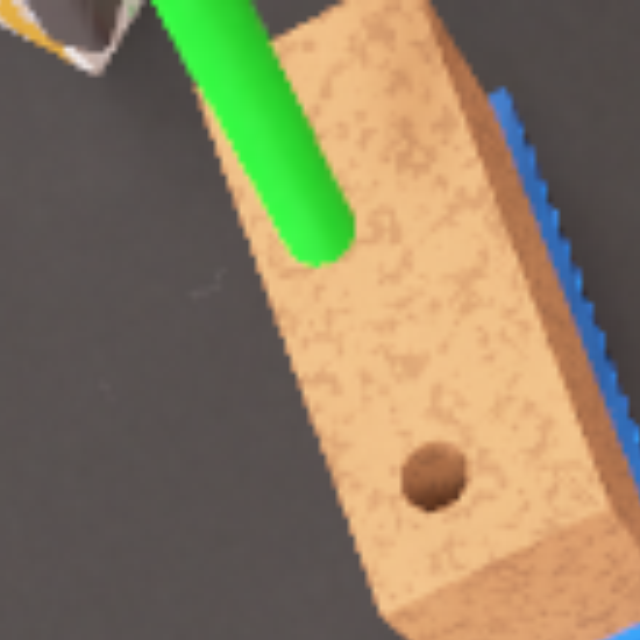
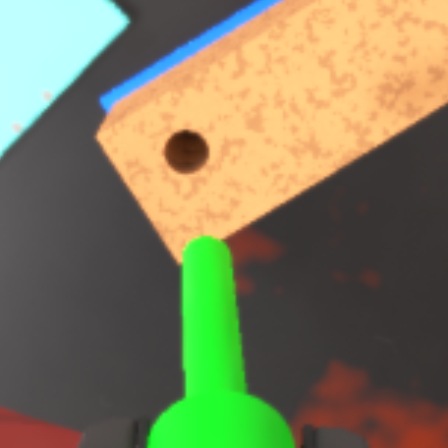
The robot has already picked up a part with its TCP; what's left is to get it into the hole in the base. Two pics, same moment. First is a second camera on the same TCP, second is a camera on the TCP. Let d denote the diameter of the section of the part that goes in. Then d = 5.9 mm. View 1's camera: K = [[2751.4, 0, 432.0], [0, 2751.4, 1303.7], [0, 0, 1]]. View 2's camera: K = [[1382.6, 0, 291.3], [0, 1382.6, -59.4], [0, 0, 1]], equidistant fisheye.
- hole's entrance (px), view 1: (434, 475)
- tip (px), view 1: (319, 230)
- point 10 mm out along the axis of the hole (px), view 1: (399, 435)
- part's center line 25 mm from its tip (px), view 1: (229, 54)
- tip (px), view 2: (206, 258)
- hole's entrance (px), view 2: (186, 152)
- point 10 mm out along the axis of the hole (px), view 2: (183, 167)
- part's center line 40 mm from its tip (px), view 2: (217, 418)
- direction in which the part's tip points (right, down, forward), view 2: [-0.08, -0.16, 0.98]
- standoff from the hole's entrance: 42 mm
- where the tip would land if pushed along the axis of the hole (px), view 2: (215, 177)
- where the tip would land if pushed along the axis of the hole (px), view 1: (482, 435)
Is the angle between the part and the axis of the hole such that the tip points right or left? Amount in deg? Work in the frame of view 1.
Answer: left, 6 degrees
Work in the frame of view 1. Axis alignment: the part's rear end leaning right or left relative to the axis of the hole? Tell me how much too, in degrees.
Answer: right, 6 degrees
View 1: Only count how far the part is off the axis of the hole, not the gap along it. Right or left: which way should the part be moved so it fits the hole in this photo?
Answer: left
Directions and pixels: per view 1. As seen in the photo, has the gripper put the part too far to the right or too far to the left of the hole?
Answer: It has put it too far to the right.
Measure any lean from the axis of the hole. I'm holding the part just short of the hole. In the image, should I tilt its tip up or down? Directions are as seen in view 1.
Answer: Up
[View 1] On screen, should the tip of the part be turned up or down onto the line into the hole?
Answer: up
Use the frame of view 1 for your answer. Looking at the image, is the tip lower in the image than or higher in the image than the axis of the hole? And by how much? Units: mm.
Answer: higher, 3 mm
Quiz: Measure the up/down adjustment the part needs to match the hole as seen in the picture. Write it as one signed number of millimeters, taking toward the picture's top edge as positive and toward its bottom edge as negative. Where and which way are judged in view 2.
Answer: +4 mm
